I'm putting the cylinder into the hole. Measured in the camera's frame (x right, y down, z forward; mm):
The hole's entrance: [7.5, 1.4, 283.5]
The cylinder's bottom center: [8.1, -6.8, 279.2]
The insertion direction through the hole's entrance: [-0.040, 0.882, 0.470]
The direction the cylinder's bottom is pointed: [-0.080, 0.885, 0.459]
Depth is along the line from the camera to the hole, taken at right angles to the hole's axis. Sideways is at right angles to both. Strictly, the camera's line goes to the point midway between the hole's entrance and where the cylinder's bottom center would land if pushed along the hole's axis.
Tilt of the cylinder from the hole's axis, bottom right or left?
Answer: Left

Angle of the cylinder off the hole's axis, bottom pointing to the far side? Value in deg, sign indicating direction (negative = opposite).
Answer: -1

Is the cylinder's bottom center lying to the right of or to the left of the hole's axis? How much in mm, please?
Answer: 0.3 mm right

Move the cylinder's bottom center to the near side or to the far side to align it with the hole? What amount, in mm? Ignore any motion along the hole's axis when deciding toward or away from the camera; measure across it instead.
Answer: 0.1 mm to the near side
